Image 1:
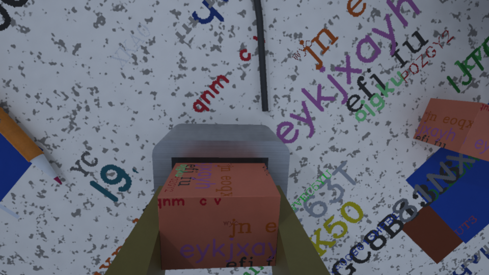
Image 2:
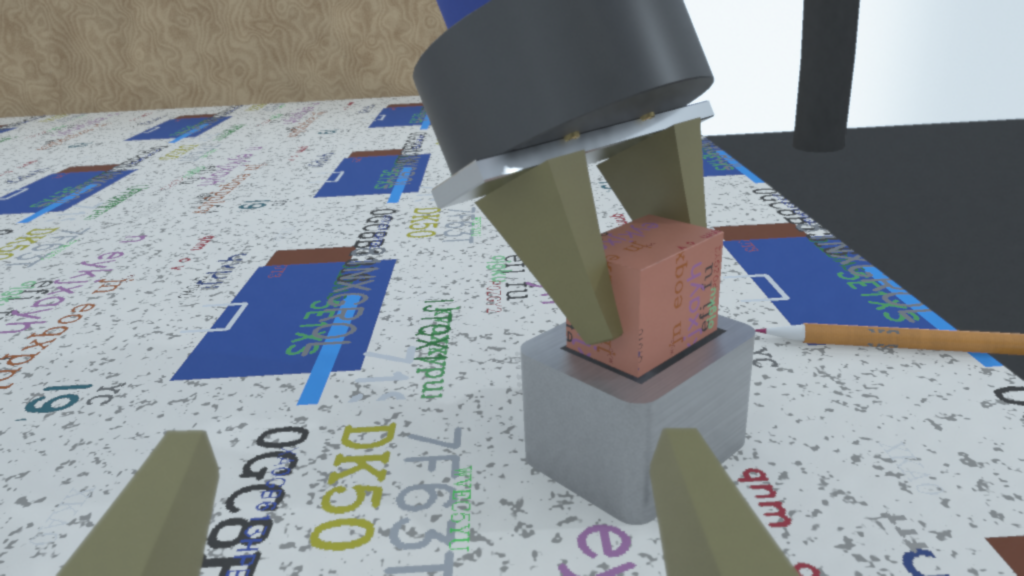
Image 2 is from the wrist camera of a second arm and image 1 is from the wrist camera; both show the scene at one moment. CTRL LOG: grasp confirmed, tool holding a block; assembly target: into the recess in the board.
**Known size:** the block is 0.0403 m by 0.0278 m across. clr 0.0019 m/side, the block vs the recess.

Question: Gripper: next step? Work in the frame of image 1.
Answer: It's lined up and straight, so slide it straight in.
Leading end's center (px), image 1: [220, 190]
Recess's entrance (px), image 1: [220, 189]
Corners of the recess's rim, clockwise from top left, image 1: [171, 157], [268, 157], [264, 218], [173, 220]
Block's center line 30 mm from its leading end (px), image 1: [220, 228]
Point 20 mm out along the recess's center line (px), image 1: [220, 211]
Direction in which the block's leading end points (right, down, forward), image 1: [-0.09, -0.23, 0.97]
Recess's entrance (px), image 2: [644, 339]
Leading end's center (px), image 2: [642, 338]
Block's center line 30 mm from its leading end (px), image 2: [644, 249]
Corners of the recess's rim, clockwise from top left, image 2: [559, 348], [646, 303], [727, 330], [641, 384]
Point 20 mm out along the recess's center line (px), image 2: [646, 281]
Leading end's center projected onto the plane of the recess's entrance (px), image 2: [642, 339]
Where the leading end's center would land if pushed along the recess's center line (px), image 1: [220, 190]
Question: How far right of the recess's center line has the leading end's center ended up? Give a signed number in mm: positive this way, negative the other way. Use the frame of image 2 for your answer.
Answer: -0.6
